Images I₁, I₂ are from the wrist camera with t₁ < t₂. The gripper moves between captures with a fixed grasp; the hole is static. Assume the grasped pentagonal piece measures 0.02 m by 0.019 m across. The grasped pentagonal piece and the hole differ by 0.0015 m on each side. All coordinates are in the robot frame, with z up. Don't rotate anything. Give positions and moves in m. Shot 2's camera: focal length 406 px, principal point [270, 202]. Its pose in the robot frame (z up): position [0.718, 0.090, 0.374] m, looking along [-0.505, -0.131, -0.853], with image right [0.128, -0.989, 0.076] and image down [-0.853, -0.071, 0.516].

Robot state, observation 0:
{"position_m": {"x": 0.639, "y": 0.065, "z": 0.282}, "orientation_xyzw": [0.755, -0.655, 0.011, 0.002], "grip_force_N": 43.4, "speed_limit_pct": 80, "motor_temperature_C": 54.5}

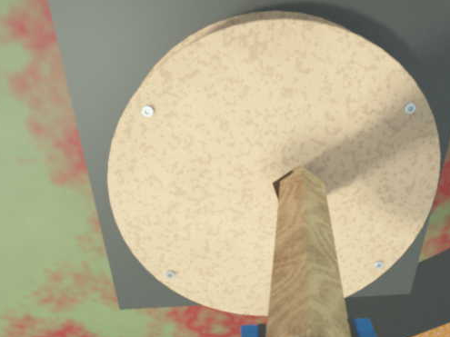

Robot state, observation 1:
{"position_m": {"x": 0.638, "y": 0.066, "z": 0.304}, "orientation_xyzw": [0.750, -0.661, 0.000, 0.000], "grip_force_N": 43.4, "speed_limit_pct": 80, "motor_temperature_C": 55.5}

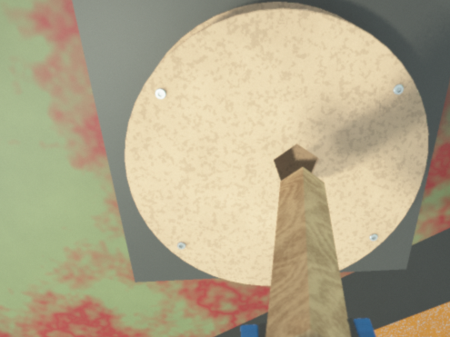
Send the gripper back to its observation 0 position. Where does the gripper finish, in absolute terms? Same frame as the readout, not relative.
{"x": 0.639, "y": 0.065, "z": 0.282}
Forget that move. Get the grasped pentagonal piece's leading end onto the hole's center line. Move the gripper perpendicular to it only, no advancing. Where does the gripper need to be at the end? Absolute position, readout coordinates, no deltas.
{"x": 0.637, "y": 0.065, "z": 0.304}
